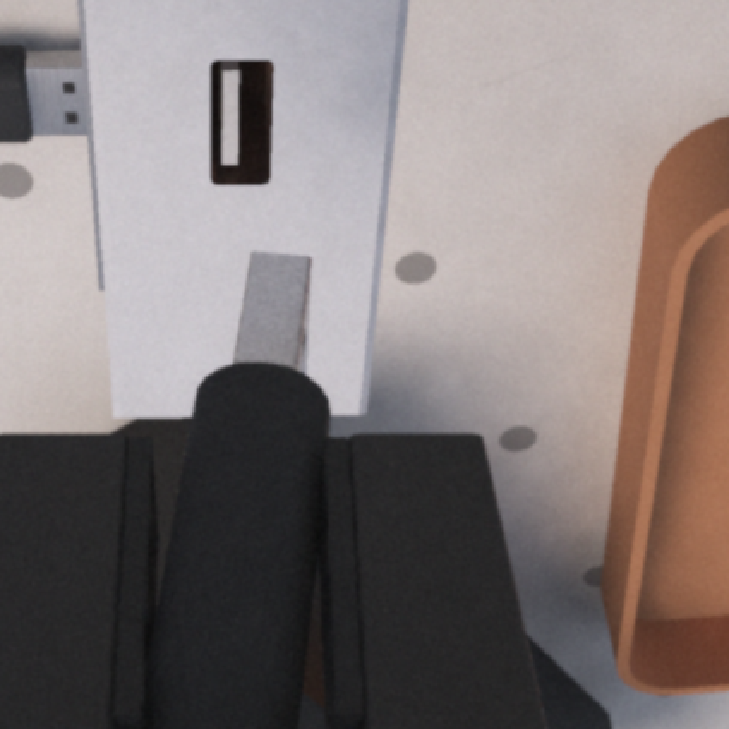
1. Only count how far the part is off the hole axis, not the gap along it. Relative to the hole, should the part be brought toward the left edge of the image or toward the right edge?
It should be brought toward the left edge.
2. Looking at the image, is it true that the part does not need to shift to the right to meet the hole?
Yes
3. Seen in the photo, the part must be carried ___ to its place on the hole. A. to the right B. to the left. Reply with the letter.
B
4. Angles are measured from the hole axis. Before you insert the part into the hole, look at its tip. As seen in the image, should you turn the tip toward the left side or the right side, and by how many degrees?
The left side, 8 degrees
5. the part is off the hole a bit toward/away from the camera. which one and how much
toward, 1.0 mm
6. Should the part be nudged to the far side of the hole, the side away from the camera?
Yes
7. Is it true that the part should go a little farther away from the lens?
Yes
